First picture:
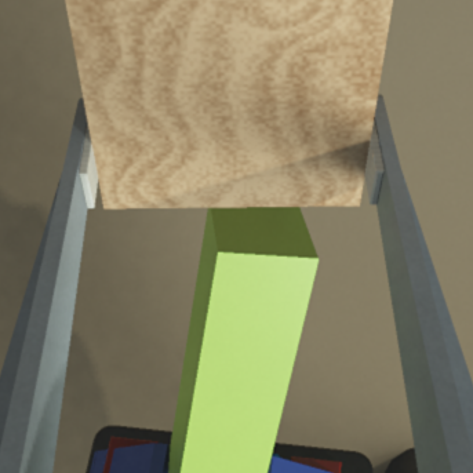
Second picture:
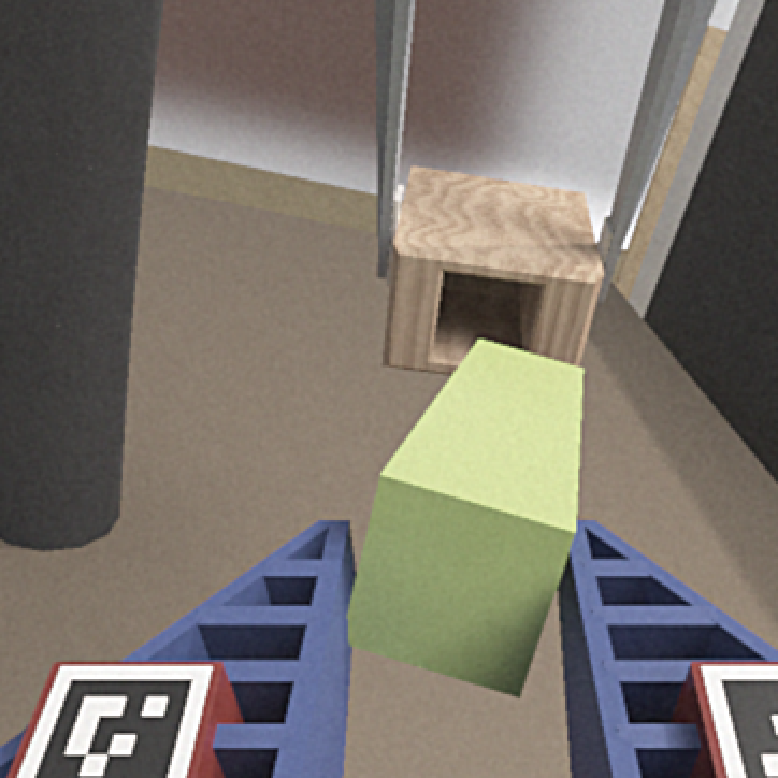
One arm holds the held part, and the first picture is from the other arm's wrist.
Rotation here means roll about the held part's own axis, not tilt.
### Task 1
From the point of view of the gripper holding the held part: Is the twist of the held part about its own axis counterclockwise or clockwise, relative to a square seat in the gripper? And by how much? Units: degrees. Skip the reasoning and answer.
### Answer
14 degrees clockwise
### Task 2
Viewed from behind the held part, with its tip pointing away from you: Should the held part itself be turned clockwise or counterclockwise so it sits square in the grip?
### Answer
counterclockwise
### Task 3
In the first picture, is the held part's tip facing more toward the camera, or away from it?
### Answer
toward
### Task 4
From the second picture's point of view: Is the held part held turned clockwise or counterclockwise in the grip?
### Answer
clockwise
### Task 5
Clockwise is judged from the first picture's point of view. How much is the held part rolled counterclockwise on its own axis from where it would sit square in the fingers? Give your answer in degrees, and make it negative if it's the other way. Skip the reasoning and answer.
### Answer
14
